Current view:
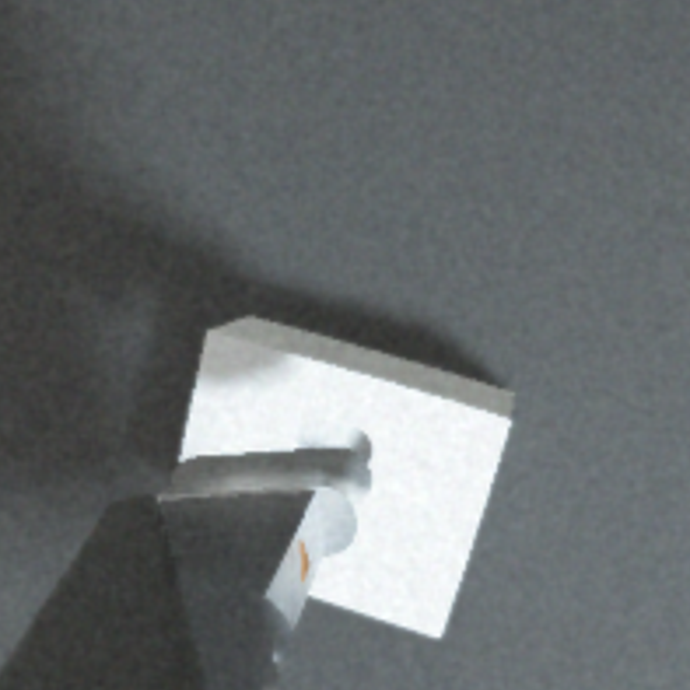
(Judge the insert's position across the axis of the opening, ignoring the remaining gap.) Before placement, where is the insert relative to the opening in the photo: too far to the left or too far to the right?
It's too far to the left.

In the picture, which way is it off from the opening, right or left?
left

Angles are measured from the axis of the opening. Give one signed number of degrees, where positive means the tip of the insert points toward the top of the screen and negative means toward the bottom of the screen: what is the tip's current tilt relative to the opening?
4

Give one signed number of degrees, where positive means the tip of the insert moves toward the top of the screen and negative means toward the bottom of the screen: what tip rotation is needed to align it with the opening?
-4

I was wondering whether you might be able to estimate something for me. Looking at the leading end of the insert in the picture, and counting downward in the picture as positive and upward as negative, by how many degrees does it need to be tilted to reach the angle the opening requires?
+4°

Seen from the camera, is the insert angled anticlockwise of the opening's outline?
Yes

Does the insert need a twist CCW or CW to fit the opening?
It needs a 20° twist CW.

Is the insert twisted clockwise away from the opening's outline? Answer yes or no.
No

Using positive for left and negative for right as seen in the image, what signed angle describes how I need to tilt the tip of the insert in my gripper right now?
-3°

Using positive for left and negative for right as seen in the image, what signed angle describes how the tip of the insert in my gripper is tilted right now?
3°

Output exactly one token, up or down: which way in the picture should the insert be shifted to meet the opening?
down

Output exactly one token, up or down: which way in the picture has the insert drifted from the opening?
up
